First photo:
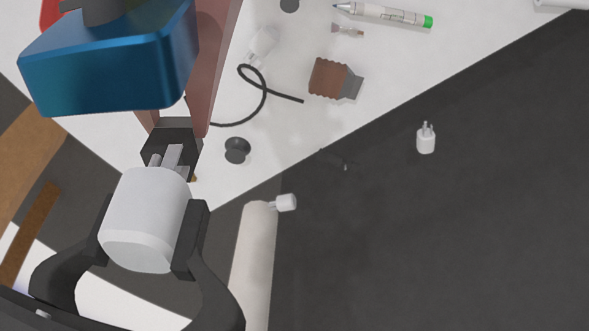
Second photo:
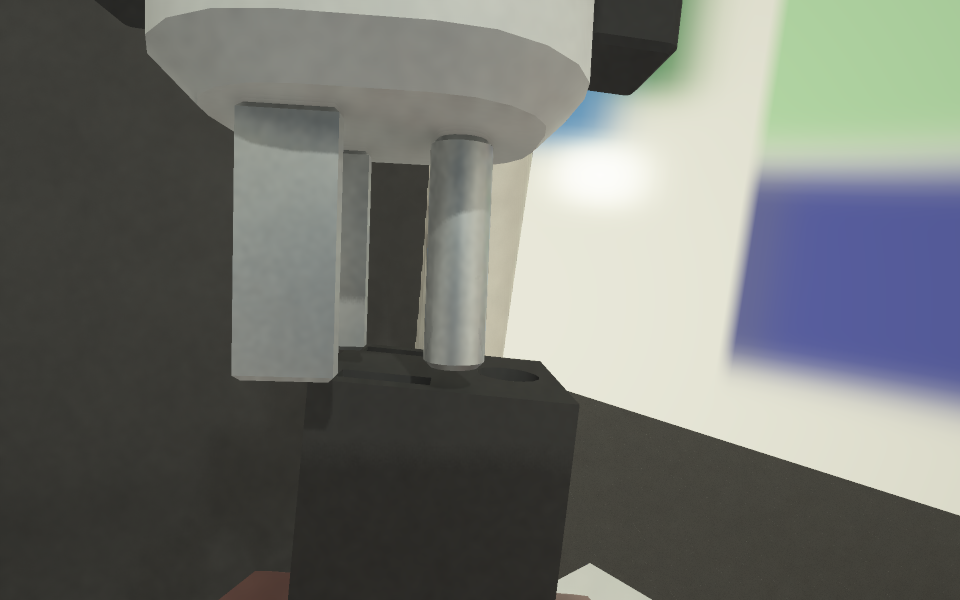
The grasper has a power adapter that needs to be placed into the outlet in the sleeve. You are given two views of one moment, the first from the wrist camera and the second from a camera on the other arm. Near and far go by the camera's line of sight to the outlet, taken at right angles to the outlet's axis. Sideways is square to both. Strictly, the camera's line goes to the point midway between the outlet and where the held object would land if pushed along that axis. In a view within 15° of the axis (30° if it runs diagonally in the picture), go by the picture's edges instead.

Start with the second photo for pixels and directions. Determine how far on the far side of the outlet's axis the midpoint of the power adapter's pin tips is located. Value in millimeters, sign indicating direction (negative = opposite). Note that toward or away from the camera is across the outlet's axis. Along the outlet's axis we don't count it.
-8.9
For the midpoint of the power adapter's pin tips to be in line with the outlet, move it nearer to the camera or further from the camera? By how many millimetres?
8.9 mm further
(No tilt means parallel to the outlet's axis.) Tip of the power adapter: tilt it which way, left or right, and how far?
4° to the left
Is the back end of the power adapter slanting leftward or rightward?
It slants leftward.
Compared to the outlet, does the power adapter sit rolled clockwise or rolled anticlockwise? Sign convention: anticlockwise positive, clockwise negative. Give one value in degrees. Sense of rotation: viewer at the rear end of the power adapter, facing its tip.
1
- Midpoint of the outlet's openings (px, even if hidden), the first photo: (164, 168)
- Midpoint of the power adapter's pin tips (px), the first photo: (169, 156)
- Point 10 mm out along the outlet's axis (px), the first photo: (158, 184)
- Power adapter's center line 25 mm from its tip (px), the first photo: (153, 200)
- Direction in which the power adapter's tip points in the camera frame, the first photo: [-0.04, -0.70, 0.71]
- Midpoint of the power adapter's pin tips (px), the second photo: (378, 363)
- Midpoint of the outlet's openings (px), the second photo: (447, 368)
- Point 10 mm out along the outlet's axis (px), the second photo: (458, 264)
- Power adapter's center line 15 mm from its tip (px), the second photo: (384, 168)
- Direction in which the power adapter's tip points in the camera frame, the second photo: [-0.04, 1.00, 0.07]
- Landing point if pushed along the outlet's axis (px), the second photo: (376, 384)
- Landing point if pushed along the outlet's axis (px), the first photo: (170, 153)
